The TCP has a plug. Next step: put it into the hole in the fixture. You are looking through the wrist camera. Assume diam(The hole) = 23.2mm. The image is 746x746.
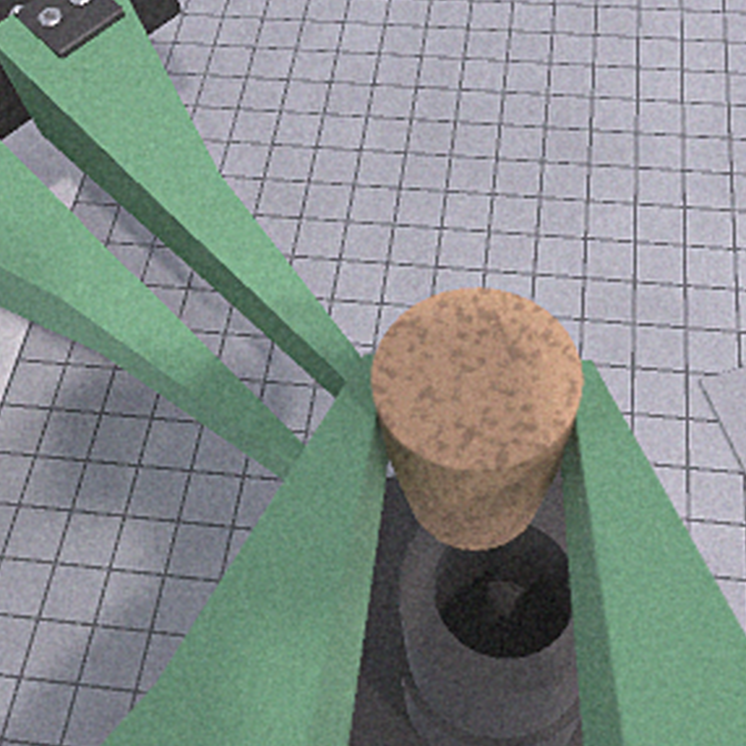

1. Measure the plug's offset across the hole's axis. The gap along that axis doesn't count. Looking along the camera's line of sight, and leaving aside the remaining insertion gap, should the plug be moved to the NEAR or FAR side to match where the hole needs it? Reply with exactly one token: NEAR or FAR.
NEAR

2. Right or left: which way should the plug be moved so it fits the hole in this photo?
right

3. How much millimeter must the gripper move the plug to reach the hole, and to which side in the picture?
5.7 mm to the right

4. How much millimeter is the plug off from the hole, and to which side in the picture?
5.7 mm to the left
